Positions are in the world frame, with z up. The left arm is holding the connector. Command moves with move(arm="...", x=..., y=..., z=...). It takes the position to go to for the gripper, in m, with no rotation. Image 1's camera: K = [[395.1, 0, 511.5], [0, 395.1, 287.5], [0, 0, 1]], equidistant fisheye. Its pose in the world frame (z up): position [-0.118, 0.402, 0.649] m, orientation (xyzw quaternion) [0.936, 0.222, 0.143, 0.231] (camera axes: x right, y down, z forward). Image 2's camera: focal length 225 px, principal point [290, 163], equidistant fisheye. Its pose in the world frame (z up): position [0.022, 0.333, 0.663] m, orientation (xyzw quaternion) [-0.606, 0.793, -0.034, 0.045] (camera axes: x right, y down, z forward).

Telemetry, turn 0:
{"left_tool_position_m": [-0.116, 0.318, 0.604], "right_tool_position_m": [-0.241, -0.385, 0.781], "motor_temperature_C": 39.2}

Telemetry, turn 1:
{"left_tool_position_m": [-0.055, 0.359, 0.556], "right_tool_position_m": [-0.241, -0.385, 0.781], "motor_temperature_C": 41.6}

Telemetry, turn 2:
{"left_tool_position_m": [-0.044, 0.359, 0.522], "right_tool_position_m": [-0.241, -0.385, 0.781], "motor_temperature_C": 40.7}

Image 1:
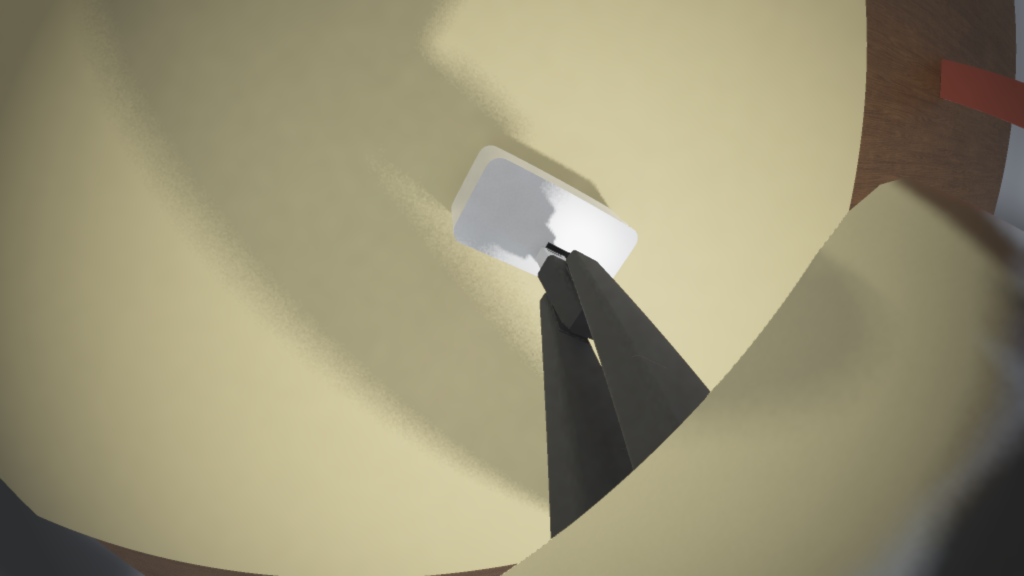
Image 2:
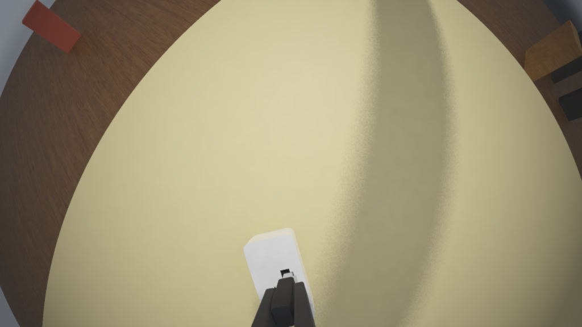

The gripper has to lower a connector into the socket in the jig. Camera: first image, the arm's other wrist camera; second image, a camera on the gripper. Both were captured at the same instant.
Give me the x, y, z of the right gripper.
[-0.241, -0.385, 0.781]

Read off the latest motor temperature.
40.7 C

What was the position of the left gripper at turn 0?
[-0.116, 0.318, 0.604]
